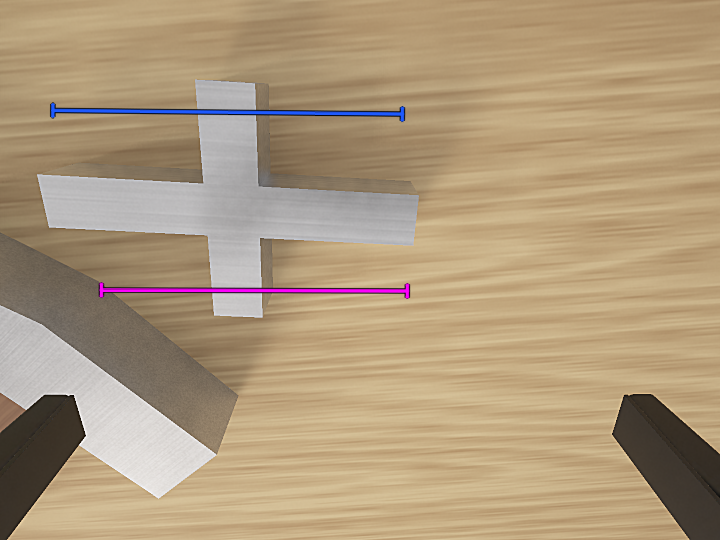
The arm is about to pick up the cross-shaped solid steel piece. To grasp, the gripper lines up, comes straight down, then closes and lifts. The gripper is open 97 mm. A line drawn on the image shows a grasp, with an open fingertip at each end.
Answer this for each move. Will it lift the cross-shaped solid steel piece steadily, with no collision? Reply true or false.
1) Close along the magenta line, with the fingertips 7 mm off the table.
false
